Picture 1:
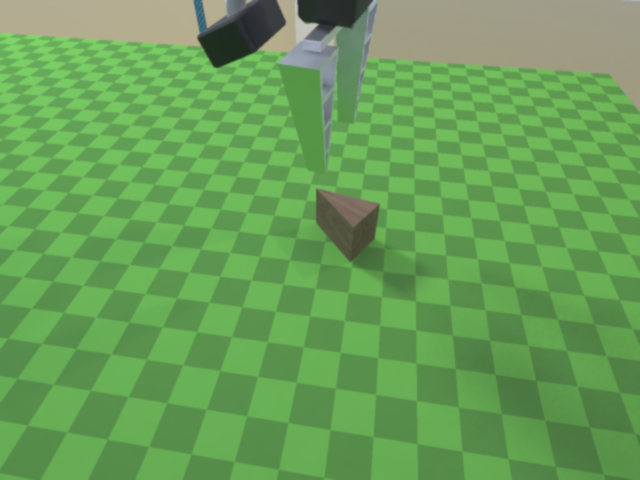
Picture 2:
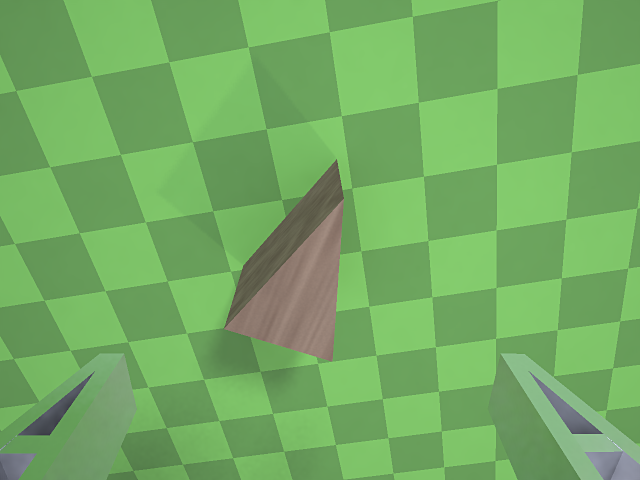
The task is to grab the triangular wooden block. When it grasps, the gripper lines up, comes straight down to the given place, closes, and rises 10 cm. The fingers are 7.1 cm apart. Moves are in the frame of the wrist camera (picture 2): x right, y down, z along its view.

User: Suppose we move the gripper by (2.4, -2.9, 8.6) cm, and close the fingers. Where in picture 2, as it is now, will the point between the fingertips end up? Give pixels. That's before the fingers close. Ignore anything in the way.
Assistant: (376, 237)

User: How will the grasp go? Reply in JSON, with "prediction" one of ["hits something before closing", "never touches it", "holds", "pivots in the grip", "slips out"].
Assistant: {"prediction": "hits something before closing"}
